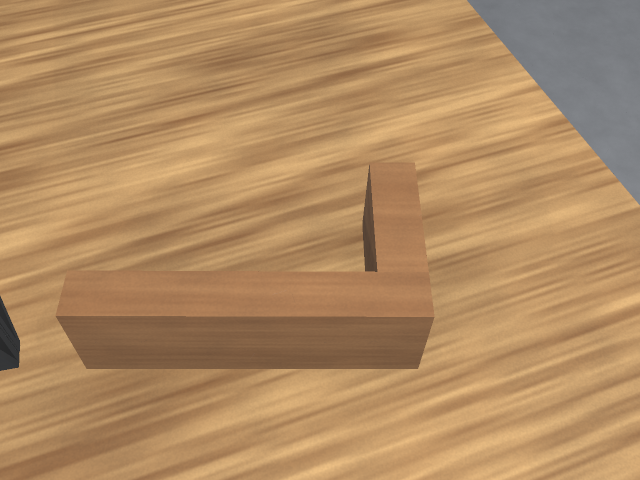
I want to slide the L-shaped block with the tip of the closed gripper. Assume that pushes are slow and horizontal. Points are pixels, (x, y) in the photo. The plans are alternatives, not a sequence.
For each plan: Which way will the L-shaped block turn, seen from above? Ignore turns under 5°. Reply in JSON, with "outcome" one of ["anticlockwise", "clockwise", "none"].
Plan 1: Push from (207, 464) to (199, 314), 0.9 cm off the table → {"outcome": "clockwise"}
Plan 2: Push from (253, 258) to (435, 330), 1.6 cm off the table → {"outcome": "clockwise"}
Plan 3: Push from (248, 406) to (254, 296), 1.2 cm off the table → {"outcome": "clockwise"}
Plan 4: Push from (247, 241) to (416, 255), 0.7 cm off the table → {"outcome": "clockwise"}
